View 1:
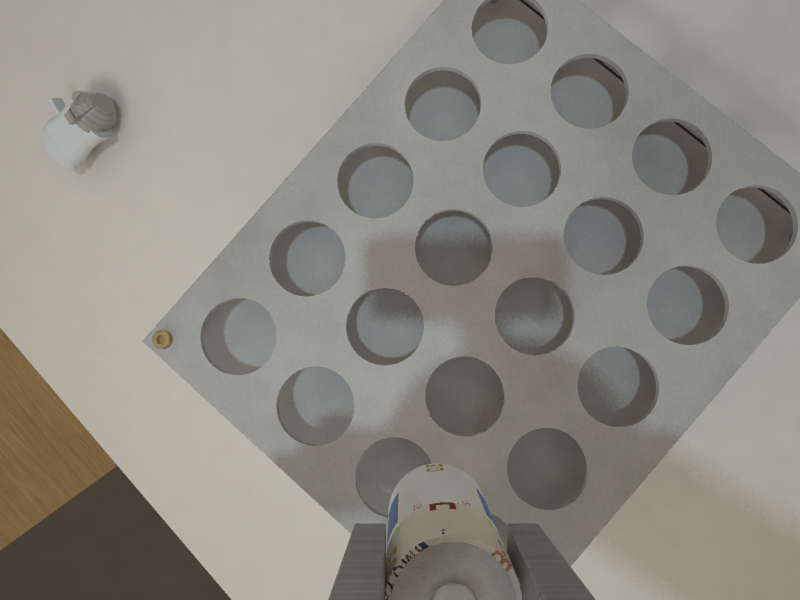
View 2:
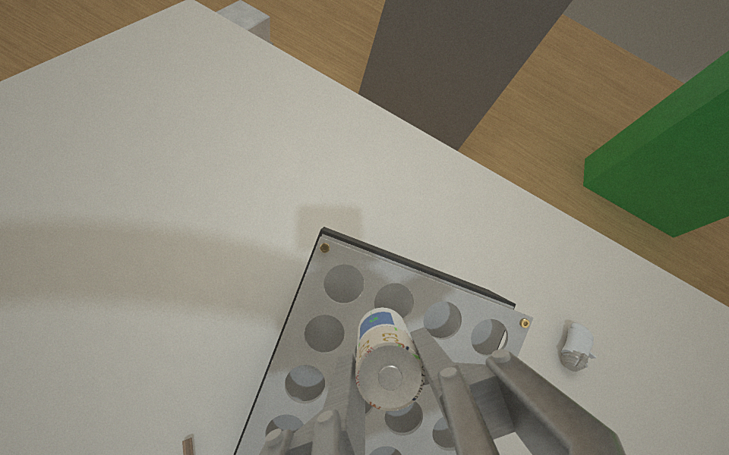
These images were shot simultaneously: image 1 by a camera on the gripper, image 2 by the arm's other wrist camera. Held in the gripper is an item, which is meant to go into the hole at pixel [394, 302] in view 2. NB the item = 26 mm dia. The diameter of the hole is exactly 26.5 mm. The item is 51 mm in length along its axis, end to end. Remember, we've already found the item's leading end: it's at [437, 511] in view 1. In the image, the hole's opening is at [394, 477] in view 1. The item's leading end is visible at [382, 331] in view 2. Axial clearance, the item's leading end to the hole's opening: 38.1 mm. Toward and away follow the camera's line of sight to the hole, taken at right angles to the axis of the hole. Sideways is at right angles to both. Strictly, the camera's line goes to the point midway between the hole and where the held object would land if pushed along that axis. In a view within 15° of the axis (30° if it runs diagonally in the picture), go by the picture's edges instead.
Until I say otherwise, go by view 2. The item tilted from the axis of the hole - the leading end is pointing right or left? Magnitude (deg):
3° right
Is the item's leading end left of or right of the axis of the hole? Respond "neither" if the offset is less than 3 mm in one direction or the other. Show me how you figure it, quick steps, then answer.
Leading end at [382, 331], hole at [394, 302]
Gap along the axis ≈ 38.1 mm
Pushed straight in, it lands at [374, 309]
Its miss has a component of 20.5 px left
Scale that way ≈ 1.51 px/mm
Offset = 20.5 / 1.51 = 13.6 mm
Answer: Left
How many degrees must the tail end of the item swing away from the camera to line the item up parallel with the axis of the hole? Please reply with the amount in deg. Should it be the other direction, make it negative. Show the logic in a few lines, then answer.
Leading end at [382, 331]
50 mm back along its center line: [390, 376]
If it were straight, that would be at [400, 384]
The difference has a component of 10.7 px closer to the camera
At about 2.57 px/mm, that's 10.7 / 2.57 = 4.2 mm
Its tail end leans asin(4.2 / 50) = 5° that way, so its leading end points farther from the camera
Answer: 5
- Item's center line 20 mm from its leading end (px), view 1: [442, 541]
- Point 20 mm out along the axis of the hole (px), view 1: [390, 491]
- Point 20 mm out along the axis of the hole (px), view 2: [399, 312]
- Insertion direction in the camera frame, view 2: [-0.08, -0.06, 1.00]
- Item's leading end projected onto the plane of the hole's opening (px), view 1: [436, 480]
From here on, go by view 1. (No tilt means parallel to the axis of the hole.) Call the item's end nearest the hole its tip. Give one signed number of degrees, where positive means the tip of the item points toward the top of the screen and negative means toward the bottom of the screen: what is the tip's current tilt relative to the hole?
5
